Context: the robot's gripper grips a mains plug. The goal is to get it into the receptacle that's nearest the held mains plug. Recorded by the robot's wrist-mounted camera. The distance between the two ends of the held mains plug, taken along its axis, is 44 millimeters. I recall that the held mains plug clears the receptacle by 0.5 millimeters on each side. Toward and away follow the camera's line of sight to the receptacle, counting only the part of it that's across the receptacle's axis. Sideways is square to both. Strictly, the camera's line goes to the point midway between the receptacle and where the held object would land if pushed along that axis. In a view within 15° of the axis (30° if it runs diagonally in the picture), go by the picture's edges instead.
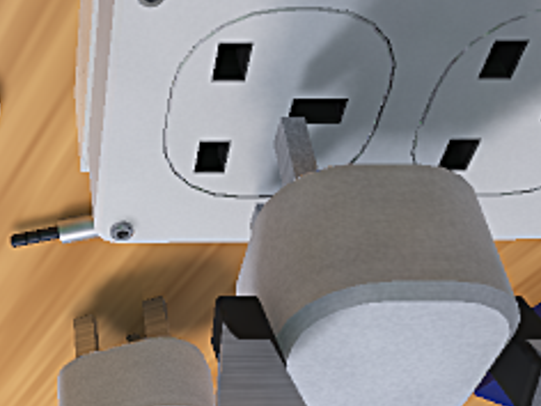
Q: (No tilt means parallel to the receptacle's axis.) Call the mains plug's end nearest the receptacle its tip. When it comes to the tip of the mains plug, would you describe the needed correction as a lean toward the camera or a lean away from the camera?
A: Away

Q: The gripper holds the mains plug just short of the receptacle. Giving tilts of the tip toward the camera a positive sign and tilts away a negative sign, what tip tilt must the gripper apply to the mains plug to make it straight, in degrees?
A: -2°

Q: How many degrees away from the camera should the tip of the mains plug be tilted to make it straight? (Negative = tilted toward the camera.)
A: 2°

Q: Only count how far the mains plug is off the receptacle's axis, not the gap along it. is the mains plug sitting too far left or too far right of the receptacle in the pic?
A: too far right

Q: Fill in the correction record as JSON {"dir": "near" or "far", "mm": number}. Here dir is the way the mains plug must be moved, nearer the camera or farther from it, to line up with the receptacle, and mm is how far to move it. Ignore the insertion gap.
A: {"dir": "near", "mm": 13.4}

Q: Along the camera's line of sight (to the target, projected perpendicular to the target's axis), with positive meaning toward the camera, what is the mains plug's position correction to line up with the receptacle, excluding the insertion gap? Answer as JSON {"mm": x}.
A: {"mm": 13.4}

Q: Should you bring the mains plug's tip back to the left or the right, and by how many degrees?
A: The left, 2°
